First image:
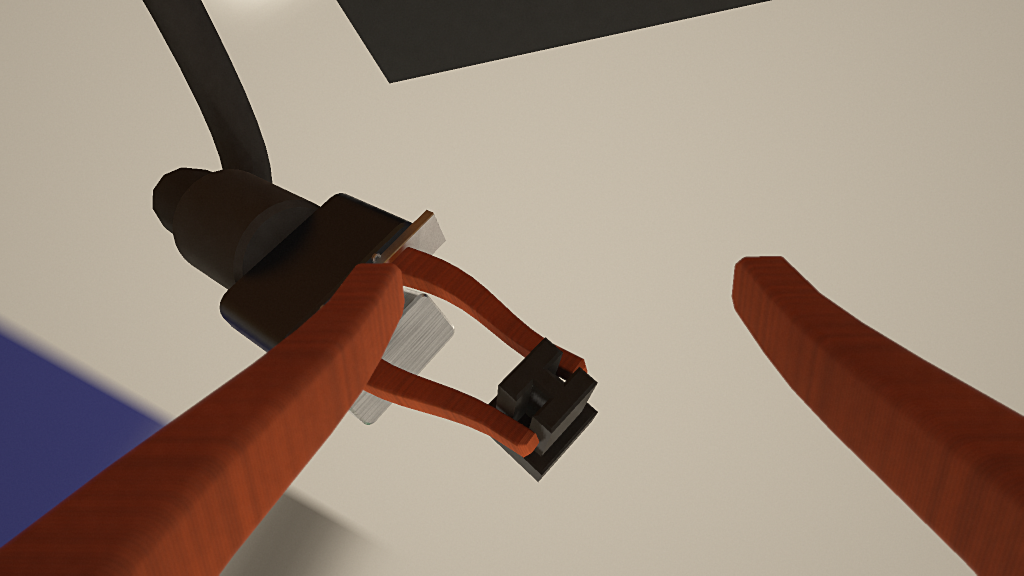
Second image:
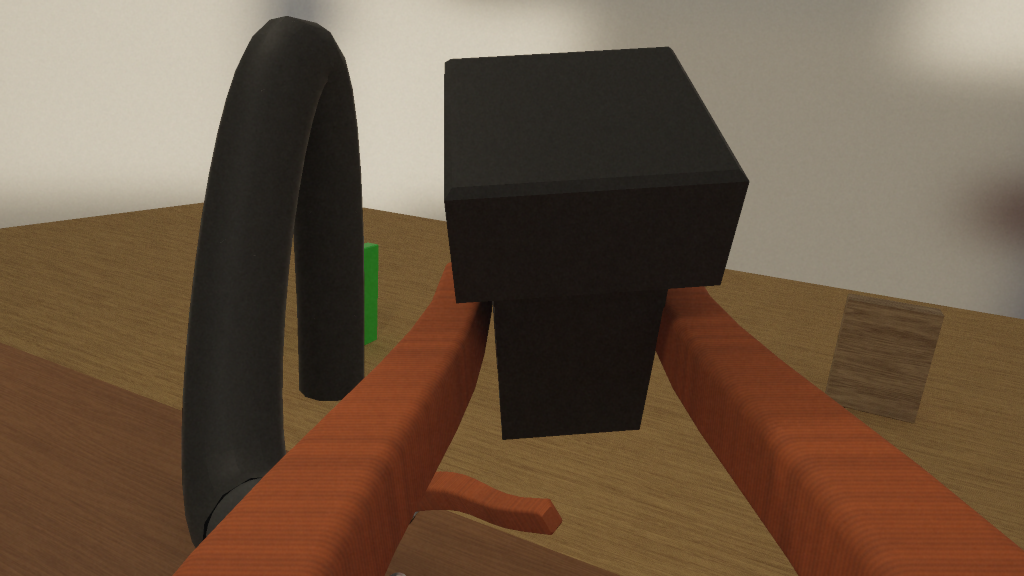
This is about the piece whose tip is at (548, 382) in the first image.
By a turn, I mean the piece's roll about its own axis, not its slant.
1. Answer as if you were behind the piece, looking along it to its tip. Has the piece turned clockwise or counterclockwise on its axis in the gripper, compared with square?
Counterclockwise
